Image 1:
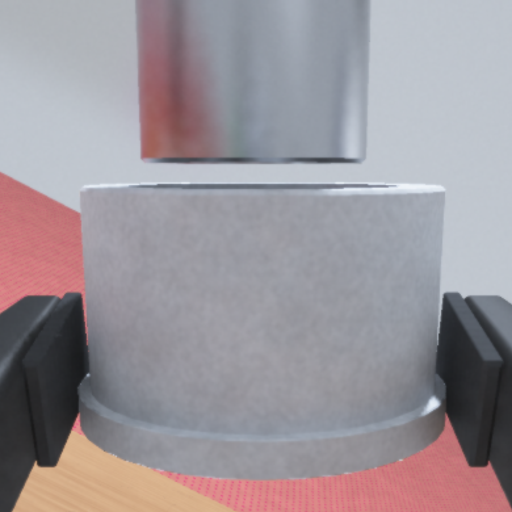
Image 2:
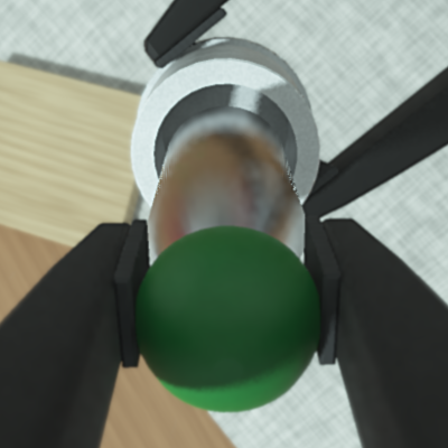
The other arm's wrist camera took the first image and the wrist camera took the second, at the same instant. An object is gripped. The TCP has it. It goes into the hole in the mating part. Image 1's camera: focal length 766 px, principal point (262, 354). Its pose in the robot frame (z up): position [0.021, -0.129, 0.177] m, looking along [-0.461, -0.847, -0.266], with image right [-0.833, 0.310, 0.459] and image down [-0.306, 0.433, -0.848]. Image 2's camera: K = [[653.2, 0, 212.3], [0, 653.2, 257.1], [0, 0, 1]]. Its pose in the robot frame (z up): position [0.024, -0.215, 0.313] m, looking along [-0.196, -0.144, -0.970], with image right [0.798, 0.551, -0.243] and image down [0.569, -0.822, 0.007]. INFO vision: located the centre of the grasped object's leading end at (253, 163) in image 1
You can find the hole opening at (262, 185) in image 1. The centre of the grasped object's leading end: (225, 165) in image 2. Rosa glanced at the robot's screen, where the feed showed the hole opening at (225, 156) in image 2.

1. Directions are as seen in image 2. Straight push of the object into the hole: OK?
Yes. It's lined up and straight, so guide it straight in.
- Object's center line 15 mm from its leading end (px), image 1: (253, 28)
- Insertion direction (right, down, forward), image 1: [0.00, 0.97, 0.24]
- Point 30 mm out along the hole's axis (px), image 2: (226, 202)
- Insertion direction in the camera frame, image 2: [0.01, -0.42, 0.91]
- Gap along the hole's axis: 2.6 mm
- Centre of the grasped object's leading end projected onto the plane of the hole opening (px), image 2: (225, 162)
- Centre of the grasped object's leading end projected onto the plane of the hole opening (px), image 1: (253, 185)
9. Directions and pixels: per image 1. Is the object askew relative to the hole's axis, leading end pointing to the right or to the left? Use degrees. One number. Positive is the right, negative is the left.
0
